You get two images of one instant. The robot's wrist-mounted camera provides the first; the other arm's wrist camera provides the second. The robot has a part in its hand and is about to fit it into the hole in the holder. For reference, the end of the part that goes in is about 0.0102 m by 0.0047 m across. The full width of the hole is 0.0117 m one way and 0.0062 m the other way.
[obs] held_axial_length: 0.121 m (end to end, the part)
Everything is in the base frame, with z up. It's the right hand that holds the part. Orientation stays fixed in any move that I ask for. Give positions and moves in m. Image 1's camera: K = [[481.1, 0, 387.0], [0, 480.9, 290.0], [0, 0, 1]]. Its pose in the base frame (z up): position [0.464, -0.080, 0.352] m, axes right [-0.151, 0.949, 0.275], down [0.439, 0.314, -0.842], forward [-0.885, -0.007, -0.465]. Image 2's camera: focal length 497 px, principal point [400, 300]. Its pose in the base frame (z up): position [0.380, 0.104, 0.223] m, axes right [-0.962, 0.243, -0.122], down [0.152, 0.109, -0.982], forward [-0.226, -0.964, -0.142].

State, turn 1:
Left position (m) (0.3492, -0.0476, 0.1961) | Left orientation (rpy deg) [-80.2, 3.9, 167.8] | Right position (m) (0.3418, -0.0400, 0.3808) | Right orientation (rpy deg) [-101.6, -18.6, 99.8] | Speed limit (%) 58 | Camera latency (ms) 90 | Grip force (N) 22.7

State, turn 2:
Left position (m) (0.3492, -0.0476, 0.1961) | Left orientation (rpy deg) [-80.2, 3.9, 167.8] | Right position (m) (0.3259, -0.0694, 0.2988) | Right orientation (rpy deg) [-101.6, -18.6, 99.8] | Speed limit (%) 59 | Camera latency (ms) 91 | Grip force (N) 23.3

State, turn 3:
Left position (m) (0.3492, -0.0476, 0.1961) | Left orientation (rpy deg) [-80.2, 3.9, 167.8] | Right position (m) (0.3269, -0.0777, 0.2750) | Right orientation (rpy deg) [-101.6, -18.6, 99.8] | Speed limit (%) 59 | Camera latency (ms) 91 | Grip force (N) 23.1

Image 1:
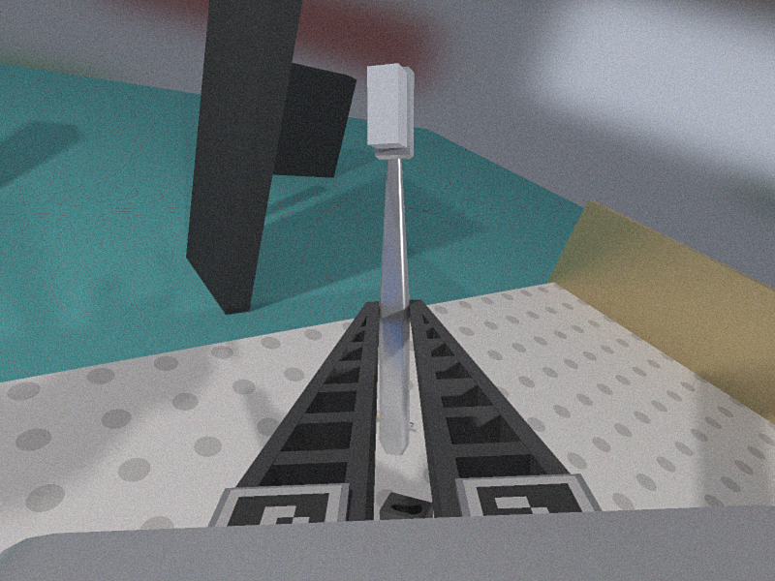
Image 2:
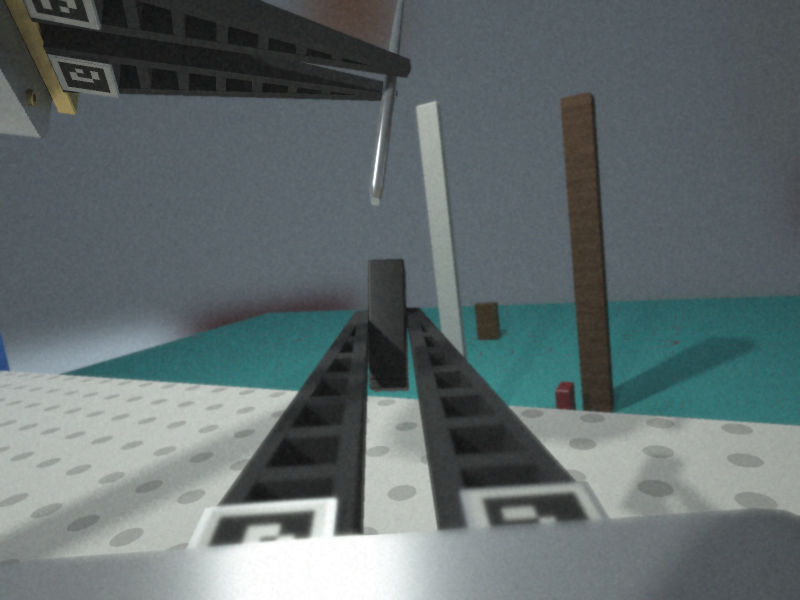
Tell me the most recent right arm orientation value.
[-101.6, -18.6, 99.8]

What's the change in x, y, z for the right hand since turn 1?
(-0.0149, -0.0377, -0.1058)
